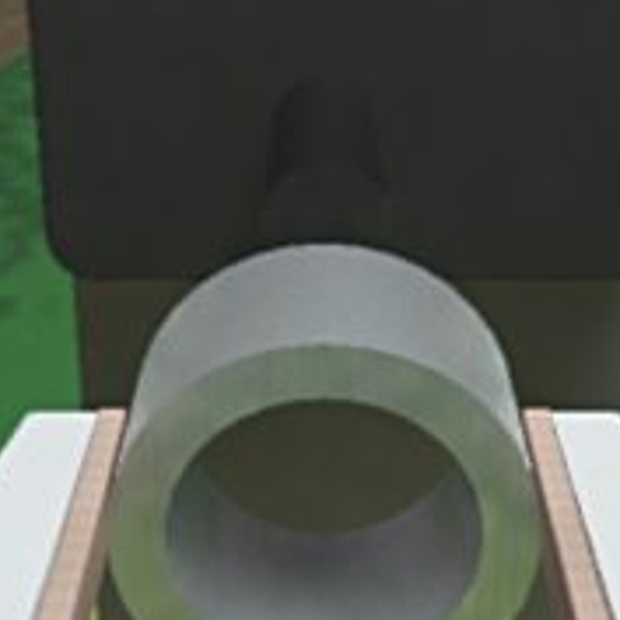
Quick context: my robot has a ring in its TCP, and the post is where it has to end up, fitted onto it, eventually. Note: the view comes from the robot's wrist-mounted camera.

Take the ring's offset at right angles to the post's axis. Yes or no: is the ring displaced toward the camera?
No
